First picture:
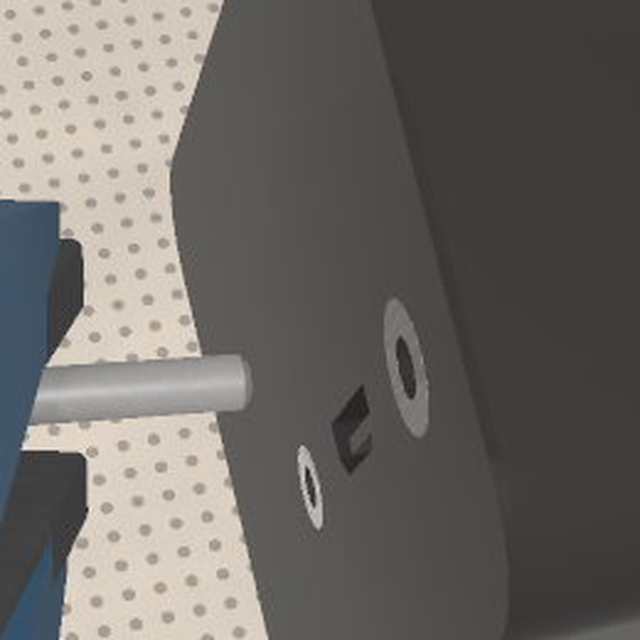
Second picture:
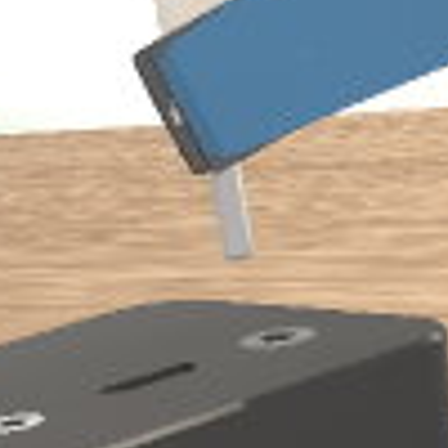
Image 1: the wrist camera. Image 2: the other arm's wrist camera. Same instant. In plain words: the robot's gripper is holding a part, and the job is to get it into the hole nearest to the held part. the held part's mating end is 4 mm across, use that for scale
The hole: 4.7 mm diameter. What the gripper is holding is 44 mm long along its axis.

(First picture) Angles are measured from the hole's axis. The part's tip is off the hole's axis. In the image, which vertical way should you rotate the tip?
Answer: Up
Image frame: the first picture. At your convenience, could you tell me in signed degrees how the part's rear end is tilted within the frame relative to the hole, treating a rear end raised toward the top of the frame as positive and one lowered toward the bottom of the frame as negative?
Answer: +7°
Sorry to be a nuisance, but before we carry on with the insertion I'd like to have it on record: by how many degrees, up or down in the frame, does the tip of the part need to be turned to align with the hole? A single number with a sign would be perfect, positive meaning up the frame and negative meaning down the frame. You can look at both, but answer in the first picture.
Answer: +7°
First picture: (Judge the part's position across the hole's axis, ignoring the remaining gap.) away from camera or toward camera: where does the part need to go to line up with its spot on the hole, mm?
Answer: toward camera, 3 mm
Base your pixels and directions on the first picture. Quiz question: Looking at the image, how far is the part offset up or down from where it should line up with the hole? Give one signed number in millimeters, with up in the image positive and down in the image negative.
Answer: +1 mm
